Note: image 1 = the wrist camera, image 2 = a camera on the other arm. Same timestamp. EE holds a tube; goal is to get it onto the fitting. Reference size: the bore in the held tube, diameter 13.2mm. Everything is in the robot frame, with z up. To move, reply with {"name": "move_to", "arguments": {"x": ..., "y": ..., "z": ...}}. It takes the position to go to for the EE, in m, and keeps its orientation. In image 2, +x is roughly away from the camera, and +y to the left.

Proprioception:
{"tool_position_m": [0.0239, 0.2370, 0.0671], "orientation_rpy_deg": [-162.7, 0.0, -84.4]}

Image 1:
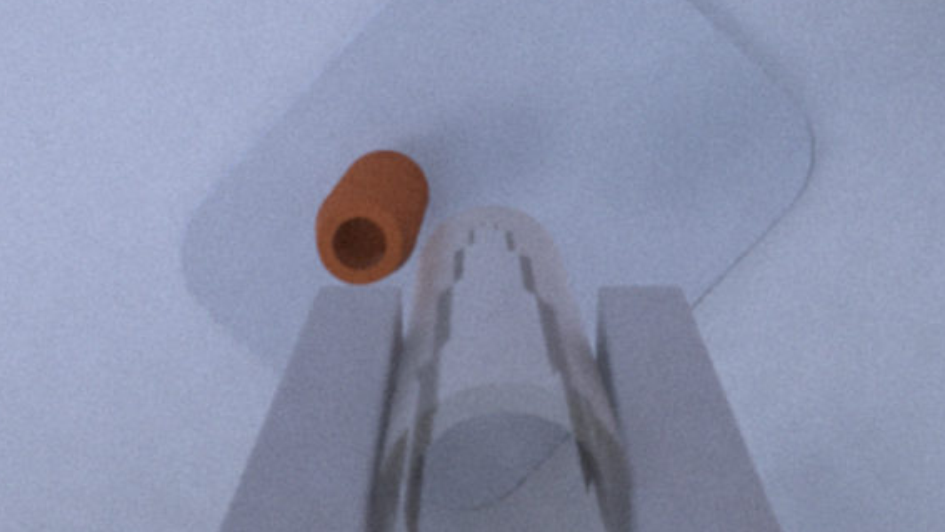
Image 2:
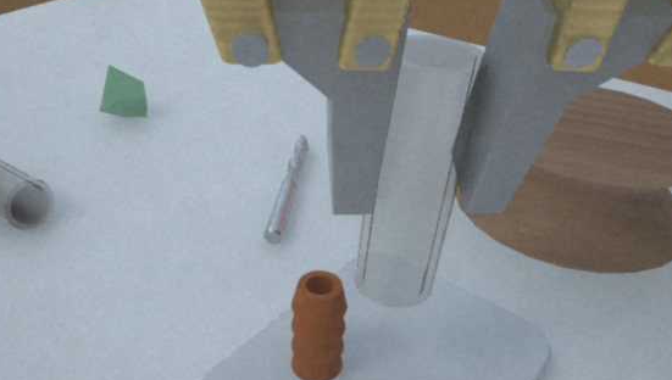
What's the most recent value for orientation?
[-162.7, 0.0, -84.4]
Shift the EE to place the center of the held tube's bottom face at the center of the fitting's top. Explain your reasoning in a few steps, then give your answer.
Now at [0.0239, 0.2370, 0.0671]
Move by [0.0015, 0.0156, -0.0031]
x: 0.0239 + 0.0015 = 0.0254
y: 0.2370 + 0.0156 = 0.2526
z: 0.0671 - 0.0031 = 0.0640
=> {"name": "move_to", "arguments": {"x": 0.0254, "y": 0.2526, "z": 0.0640}}
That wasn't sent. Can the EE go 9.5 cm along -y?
{"name": "move_to", "arguments": {"x": 0.0239, "y": 0.1420, "z": 0.0671}}
